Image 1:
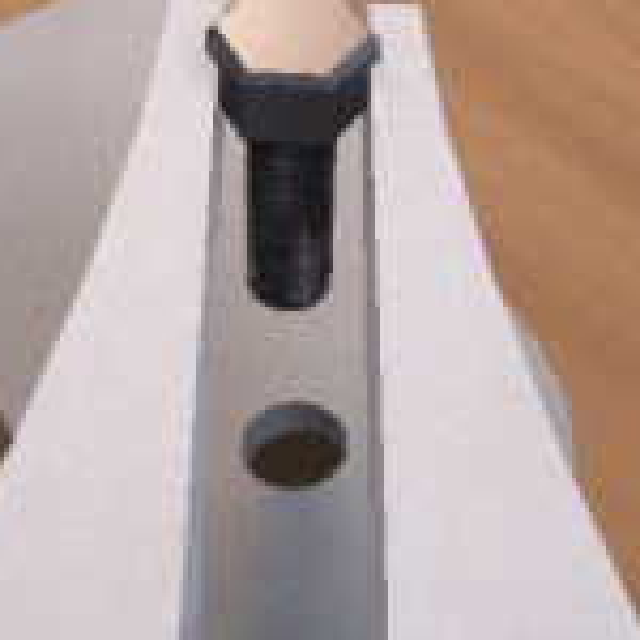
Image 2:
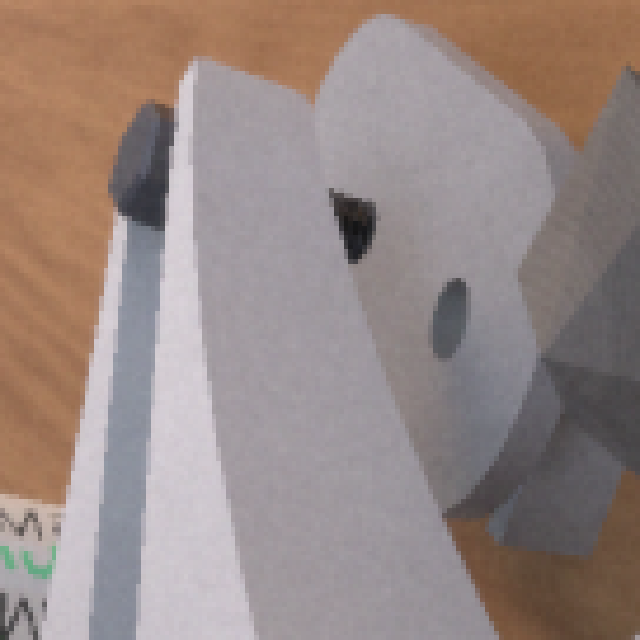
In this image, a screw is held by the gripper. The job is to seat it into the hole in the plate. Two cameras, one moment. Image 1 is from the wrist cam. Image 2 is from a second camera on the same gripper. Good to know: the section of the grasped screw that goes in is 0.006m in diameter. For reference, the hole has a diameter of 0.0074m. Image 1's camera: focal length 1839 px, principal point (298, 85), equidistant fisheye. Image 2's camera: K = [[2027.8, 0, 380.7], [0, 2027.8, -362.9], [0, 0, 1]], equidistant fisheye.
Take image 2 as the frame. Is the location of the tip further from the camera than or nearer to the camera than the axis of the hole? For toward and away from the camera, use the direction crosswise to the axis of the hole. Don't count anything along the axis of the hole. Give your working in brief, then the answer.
Image 2: tip at (363, 233), hole at (449, 319)
Image 1: tip at (288, 282), hole at (294, 444)
Let g be the gap along the axis, d the offset away from image 2's camera, and s the offset downward in image 2
s ≈ -5.9 mm
In image 2 it looks 9.0 mm out along the axis: 0.91 g + 0.41 d + 0.01 s = 9.0
In image 1 it looks 0.7 mm across the axis (right is positive): -0.62 d - 0.79 s = 0.7
Solving: g = 7.1 mm, d = 6.4 mm
So: further

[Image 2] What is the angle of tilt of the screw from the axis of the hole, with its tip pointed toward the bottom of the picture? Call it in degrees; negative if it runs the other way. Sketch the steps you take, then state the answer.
Tip at (363, 233)
20 mm back along its center line: (155, 164)
If it were straight, that would be at (149, 184)
The difference has a component of 20.2 px toward the top of the picture
At about 11.59 px/mm, that's 20.2 / 11.59 = 1.7 mm
Its tail end leans asin(1.7 / 20) = 5° that way, so its tip points toward the bottom of the picture
So: 5
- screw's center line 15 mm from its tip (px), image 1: (291, 120)
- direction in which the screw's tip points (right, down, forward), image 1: [-0.02, 0.76, 0.65]
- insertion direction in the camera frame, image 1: [0.06, 0.72, 0.69]
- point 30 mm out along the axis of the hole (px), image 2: (119, 248)
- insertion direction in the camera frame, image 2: [0.91, 0.30, 0.29]
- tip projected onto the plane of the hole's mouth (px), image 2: (435, 249)
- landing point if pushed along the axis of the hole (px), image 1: (294, 346)

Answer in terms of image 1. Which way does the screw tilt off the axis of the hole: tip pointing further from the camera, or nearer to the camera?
nearer

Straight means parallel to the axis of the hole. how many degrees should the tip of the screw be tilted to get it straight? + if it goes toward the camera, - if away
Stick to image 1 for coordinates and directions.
-3°
